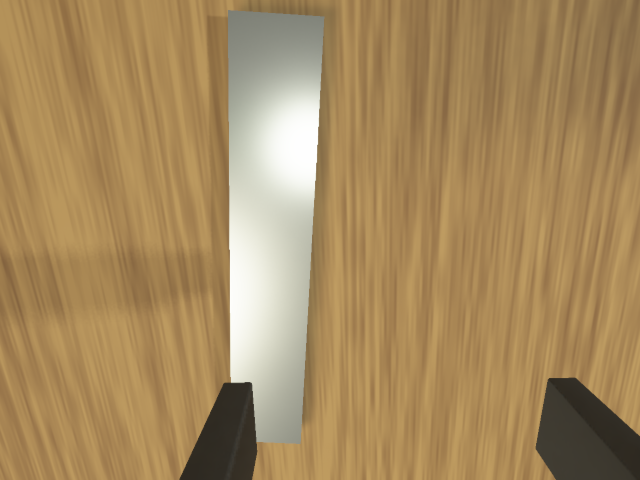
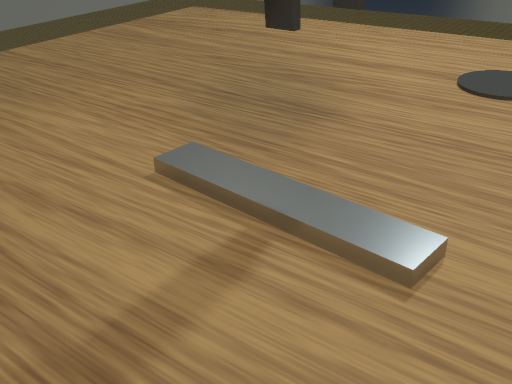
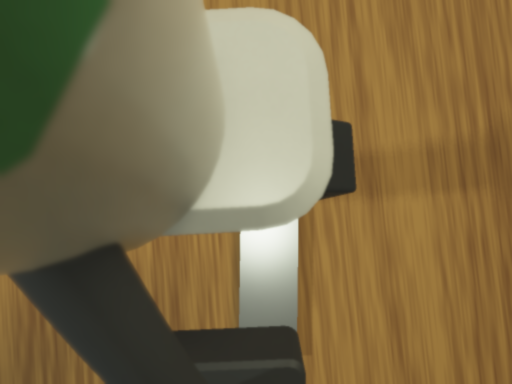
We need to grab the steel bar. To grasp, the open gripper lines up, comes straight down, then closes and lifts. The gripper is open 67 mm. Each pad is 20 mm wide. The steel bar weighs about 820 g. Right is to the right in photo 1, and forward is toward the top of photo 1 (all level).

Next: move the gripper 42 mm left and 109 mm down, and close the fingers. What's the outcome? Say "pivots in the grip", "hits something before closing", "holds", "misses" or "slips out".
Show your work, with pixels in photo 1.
Open fingertips: (204, 260) and (338, 258)
Their height above the table: 7 mm
Way in: clear.
The fingers overlap it by 5 mm from their tips.
Width at the pads: 40 mm
Once gripped, the pads press on it about 5° from head-on.
Weight: about 820 g
Center of mass: (271, 258), 0 mm horizontally from the middle of where it's gripped
The pads can hold that.
Answer: holds
